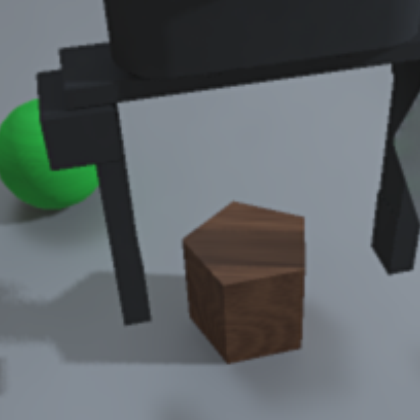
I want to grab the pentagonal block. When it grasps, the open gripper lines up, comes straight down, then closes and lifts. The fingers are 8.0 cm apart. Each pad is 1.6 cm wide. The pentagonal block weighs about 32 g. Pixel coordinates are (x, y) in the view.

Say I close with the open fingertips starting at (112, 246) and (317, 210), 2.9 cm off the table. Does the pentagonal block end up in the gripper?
No.
